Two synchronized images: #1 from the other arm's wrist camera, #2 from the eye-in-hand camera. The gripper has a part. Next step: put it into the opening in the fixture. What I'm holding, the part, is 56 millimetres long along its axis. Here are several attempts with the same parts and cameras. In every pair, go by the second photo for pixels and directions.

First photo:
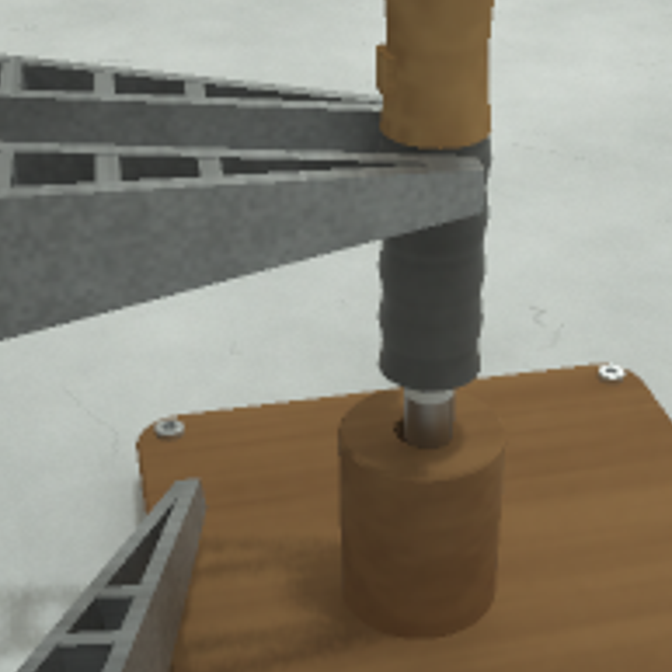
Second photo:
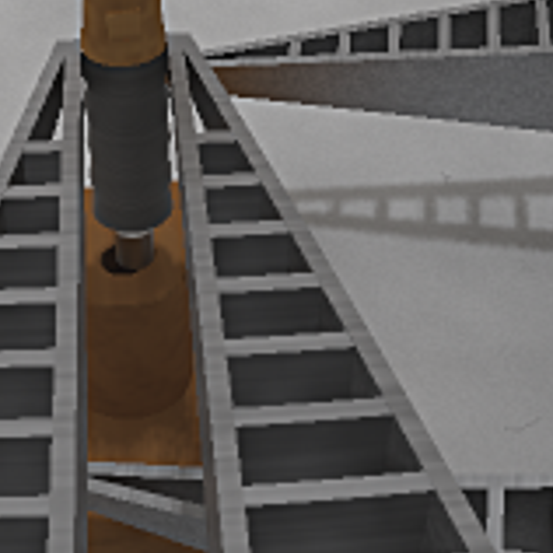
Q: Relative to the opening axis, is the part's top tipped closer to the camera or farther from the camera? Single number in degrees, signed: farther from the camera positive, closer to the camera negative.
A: 0

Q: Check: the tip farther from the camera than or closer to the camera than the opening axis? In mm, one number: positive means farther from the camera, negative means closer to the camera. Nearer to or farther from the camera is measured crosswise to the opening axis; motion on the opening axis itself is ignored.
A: 0.3

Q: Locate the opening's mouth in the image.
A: [123, 259]

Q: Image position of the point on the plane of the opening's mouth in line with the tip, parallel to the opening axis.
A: [135, 257]

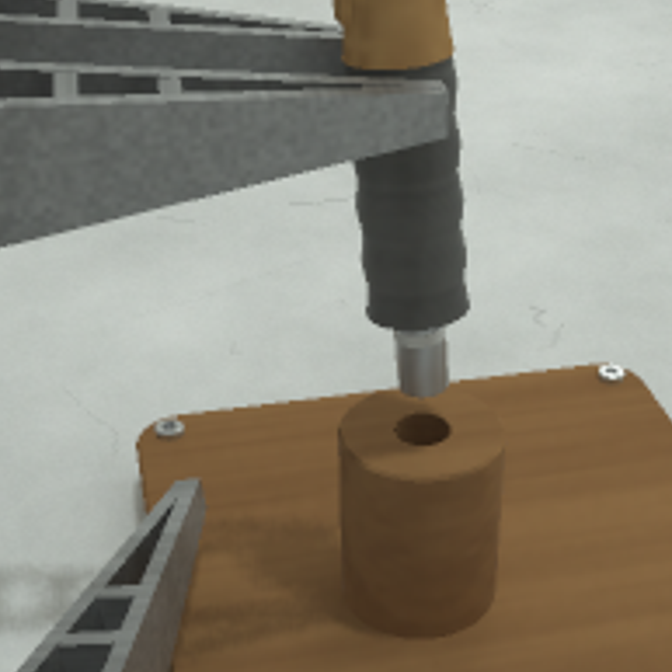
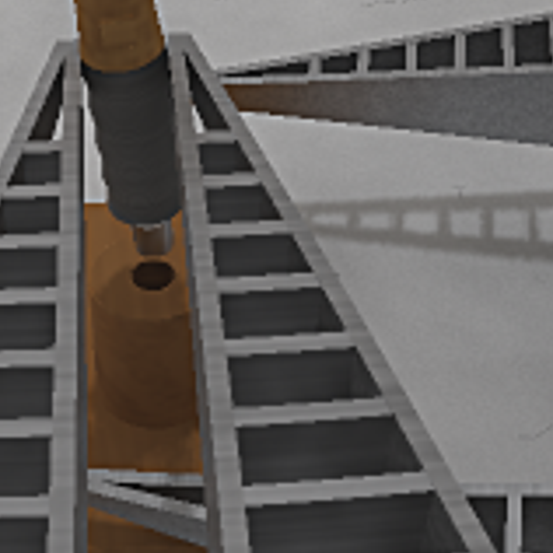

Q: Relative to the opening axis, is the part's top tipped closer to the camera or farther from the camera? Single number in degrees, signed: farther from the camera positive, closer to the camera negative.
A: -4

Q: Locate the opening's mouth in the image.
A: [153, 274]

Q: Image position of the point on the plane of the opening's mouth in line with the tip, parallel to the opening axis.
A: [155, 274]

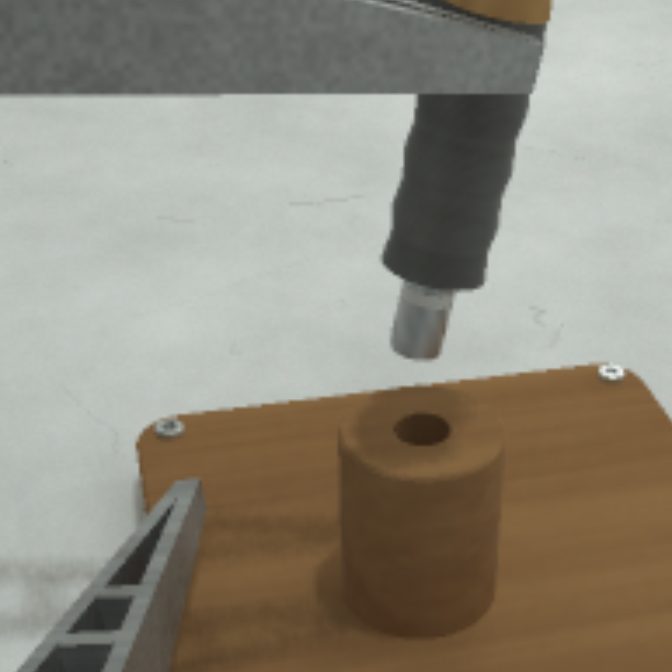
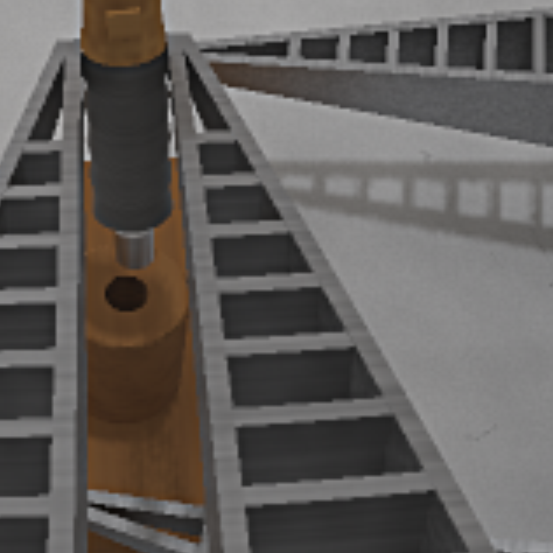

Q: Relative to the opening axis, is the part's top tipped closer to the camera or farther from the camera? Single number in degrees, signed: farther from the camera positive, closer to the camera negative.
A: 12

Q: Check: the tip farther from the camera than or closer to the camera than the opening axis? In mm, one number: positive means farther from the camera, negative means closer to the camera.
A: -1.3

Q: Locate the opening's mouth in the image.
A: [126, 293]

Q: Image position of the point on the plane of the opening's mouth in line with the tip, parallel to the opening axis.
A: [133, 300]

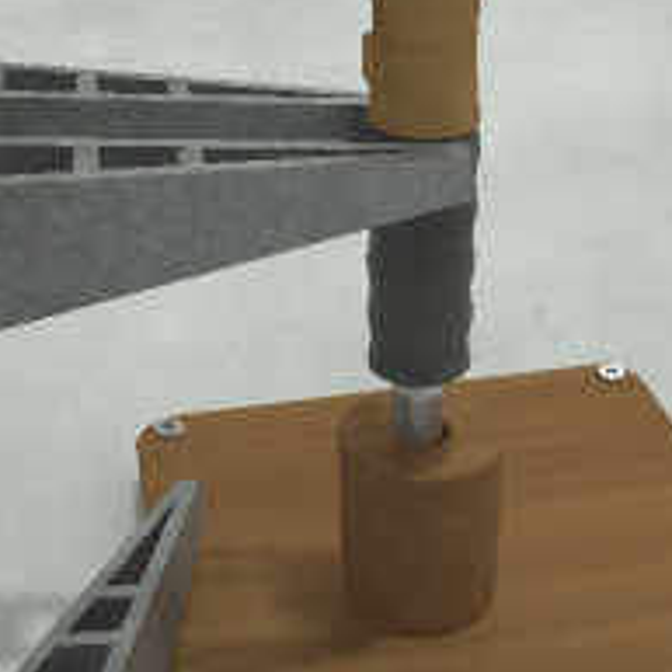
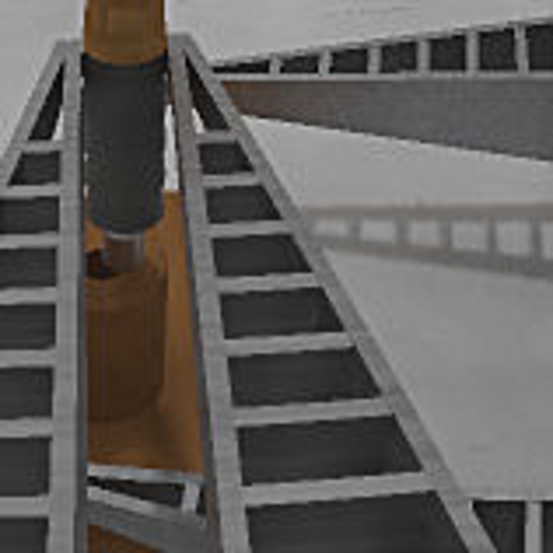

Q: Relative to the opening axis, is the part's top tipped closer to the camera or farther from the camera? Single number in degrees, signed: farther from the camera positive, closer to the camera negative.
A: 0

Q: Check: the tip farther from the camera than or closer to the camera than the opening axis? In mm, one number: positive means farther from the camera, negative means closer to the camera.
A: -1.3

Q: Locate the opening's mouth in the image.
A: [101, 263]

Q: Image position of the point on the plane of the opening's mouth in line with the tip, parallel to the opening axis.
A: [123, 269]

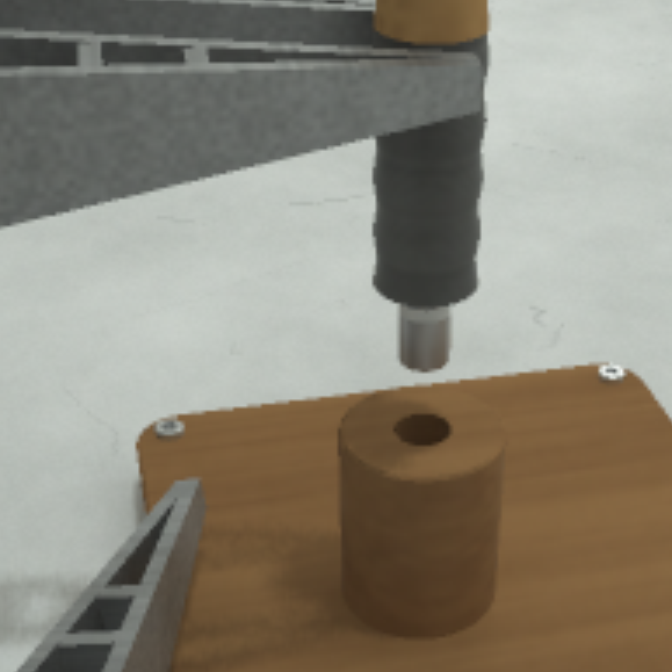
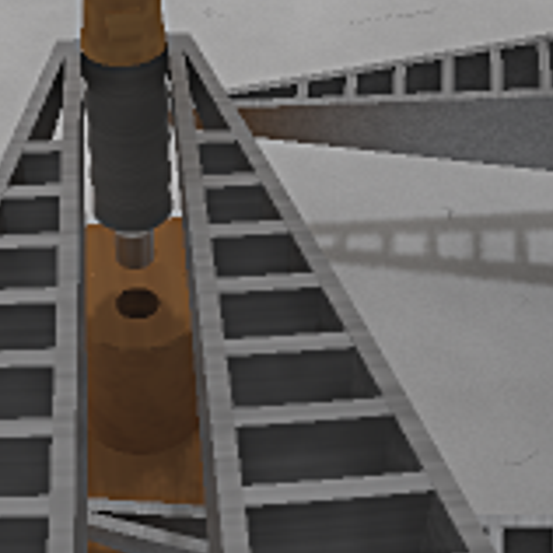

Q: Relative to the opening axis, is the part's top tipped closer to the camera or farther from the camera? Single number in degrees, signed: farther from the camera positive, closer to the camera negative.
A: 0

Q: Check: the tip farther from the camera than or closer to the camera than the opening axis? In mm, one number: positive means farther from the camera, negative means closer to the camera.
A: 0.0

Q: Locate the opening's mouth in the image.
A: [137, 303]

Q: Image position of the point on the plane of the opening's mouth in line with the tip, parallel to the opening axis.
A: [137, 303]

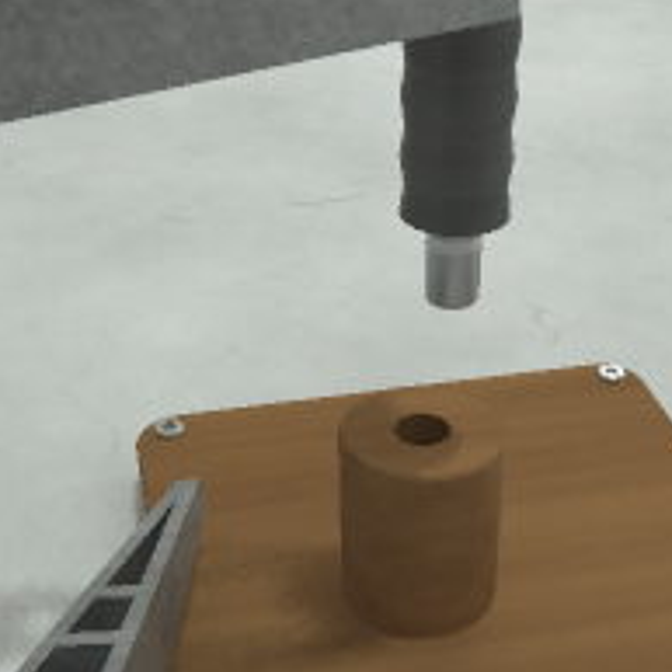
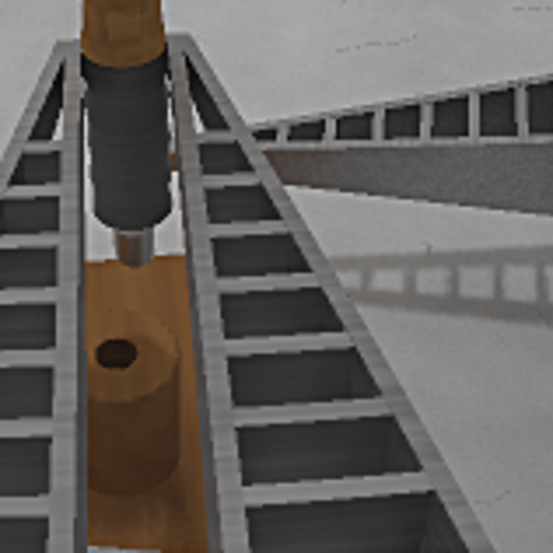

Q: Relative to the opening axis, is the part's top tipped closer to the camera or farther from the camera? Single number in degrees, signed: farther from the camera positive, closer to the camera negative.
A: 0

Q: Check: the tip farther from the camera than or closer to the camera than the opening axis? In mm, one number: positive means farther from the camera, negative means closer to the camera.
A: 2.2

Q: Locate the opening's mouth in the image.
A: [116, 353]

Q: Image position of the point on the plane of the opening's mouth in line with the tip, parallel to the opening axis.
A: [139, 342]
